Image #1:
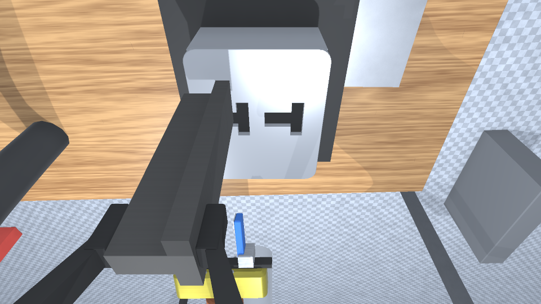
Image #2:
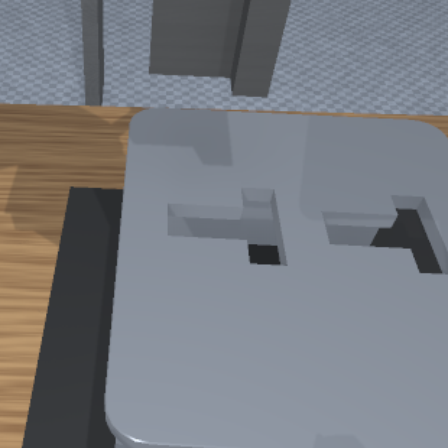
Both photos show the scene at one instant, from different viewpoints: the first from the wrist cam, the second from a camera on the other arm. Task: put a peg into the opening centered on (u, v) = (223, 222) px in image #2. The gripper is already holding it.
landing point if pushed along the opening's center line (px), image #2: [192, 152]
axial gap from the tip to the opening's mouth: 33.0 mm
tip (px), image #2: [205, 64]
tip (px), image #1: [208, 101]
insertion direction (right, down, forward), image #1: [0.00, -0.64, 0.77]
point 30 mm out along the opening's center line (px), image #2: [241, 142]
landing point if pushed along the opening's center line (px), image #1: [214, 83]
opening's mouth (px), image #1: [229, 119]
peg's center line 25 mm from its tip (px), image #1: [203, 118]
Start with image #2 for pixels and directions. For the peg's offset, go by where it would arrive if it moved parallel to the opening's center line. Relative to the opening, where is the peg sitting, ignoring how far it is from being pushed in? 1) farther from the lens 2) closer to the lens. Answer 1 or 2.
1
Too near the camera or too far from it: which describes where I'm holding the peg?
Too far from it.
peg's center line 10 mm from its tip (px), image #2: [209, 32]
